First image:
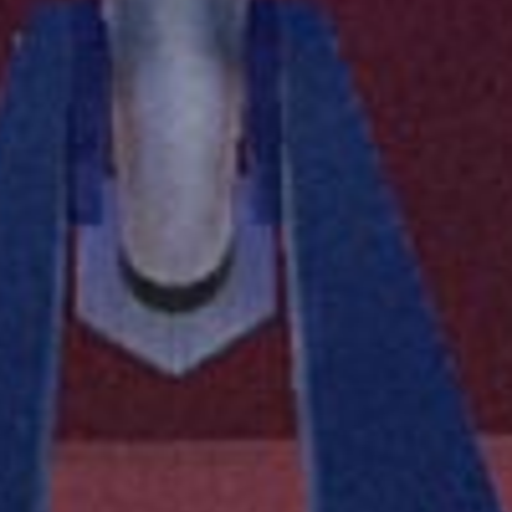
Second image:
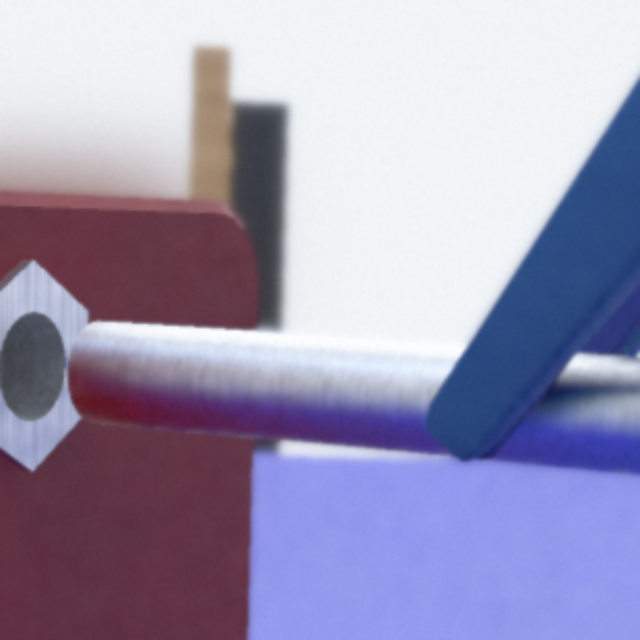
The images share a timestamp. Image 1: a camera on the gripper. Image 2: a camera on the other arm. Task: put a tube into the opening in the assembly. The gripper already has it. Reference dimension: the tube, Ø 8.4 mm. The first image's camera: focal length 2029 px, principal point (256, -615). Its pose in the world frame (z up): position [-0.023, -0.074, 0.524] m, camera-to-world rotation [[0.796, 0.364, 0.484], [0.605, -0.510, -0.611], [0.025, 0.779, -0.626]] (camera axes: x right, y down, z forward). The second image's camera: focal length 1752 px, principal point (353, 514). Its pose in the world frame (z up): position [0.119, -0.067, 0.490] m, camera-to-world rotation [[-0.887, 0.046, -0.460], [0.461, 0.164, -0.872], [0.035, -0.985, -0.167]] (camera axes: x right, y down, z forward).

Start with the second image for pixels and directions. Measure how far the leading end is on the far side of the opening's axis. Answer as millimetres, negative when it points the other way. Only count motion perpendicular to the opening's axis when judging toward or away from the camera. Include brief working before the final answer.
The second image: leading end at (97, 372), opening at (33, 366)
The first image: leading end at (175, 227), opening at (175, 252)
Let g be the gap along the axis, d the offset away from the second image's camera, and s the offset downward in the second image
s ≈ 0.0 mm
In the second image it looks 5.3 mm out along the axis: 0.8 g + 0.6 d = 5.3
In the first image it looks 0.0 mm across the axis (right is positive): -0.99 d + 0.11 s = 0.0
Solving: g = 6.6 mm, d = 0.0 mm
Answer: 0.0
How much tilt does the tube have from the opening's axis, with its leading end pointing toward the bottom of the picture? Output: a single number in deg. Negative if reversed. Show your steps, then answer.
Leading end at (97, 372)
30 mm back along its center line: (425, 399)
If it were straight, that would be at (425, 400)
The difference has a component of 1.2 px toward the top of the picture
At about 13.3 px/mm, that's 1.2 / 13.3 = 0.1 mm
Its back end leans asin(0.1 / 30) = 0° that way
Answer: 0
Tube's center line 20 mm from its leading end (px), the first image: (175, 140)
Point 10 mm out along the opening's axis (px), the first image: (175, 213)
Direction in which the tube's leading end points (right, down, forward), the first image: [-0.03, 0.62, 0.78]
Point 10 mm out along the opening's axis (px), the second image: (131, 375)
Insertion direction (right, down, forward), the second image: [-0.89, -0.11, 0.44]
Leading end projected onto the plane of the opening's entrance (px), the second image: (33, 366)
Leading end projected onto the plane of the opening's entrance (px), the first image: (175, 252)
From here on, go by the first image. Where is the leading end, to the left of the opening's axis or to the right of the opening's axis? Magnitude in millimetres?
0.0 mm
